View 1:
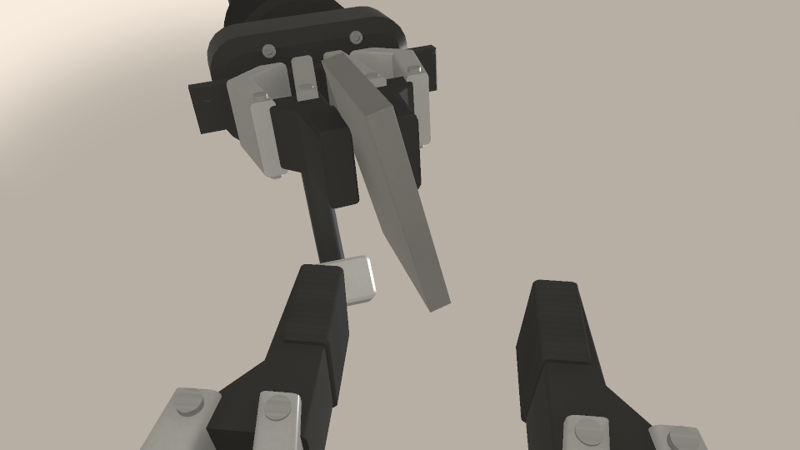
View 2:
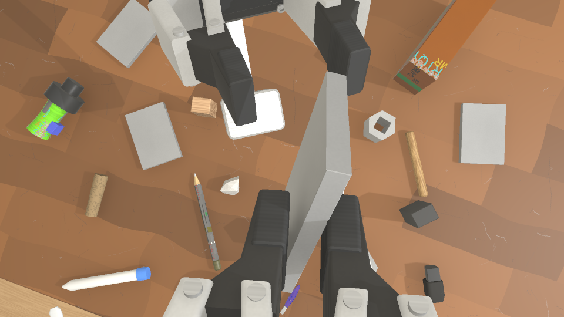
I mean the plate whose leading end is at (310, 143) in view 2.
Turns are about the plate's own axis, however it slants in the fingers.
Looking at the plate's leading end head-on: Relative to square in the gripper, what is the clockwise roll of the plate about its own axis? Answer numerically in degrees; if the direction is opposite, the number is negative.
-12
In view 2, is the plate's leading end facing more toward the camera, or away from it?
Away
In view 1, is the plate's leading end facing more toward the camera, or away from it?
Toward
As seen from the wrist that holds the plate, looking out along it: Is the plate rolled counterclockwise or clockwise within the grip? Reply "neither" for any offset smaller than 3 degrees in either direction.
Clockwise
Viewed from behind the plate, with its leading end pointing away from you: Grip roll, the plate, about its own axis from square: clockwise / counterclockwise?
Clockwise
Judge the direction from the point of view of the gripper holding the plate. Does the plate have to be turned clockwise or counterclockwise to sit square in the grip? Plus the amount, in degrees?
Counterclockwise, 12 degrees
